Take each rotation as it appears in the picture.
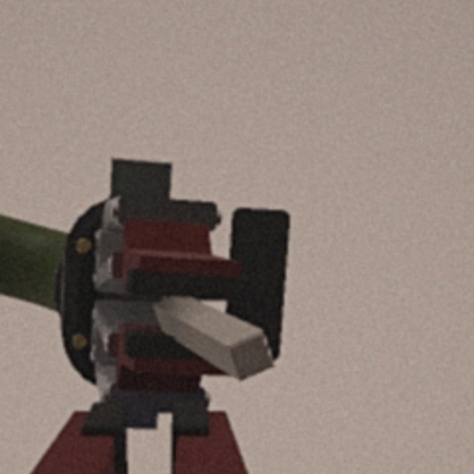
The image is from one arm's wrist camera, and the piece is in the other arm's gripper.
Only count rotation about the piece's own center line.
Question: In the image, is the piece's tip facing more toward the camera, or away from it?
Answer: Toward
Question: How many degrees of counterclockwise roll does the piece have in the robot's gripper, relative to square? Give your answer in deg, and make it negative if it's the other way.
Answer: +26
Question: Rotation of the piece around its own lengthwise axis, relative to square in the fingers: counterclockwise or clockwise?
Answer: Counterclockwise
